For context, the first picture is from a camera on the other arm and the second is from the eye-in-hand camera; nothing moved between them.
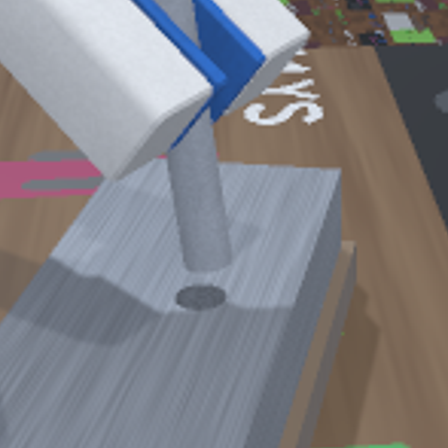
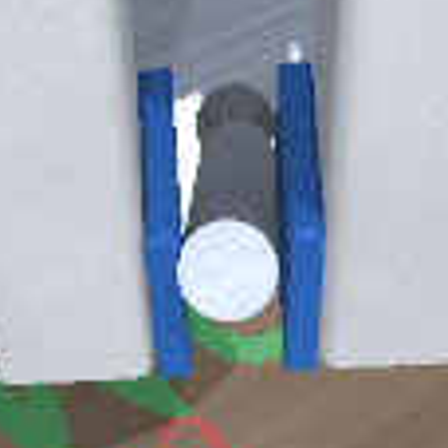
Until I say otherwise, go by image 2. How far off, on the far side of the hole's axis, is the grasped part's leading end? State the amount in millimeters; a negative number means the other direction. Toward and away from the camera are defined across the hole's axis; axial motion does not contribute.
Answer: 1
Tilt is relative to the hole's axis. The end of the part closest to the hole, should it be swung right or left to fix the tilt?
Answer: It should be swung left.
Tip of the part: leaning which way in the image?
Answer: Right
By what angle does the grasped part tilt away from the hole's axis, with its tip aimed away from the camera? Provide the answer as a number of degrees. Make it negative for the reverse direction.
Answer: 7.1
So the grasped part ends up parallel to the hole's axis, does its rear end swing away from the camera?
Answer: yes
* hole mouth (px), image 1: [200, 297]
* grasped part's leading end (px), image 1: [208, 261]
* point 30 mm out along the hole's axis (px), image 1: [195, 99]
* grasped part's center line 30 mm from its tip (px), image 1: [175, 60]
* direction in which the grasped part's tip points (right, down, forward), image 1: [0.13, 0.96, 0.23]
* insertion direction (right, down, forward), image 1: [0.00, 0.97, 0.25]
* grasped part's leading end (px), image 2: [237, 160]
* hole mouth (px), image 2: [235, 124]
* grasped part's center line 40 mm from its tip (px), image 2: [228, 268]
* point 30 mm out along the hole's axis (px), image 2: [247, 236]
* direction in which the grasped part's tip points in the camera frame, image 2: [0.01, -0.43, 0.90]
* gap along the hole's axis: 6 mm
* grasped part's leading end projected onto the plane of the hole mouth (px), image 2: [235, 141]
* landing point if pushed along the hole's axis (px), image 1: [209, 299]
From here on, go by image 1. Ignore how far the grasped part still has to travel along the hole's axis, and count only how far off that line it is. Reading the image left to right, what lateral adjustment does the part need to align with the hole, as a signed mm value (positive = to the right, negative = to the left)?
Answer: -1 mm
